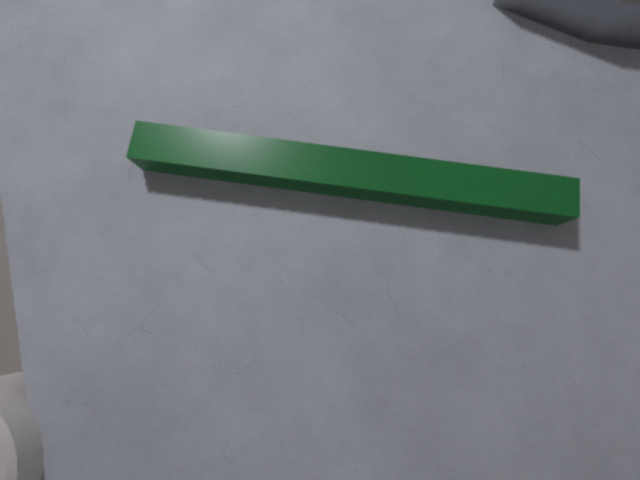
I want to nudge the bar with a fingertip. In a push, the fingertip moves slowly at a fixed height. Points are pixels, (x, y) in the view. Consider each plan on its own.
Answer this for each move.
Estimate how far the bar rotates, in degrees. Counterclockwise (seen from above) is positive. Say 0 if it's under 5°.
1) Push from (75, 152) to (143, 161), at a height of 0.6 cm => 0
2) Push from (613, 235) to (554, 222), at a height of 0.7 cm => 0
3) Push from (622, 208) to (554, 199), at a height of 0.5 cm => 0
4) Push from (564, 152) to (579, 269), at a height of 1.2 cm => -19
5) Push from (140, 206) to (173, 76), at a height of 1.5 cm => -23
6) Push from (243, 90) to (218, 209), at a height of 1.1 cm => 21
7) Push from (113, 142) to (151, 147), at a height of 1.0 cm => 0
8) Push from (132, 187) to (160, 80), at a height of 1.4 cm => -21
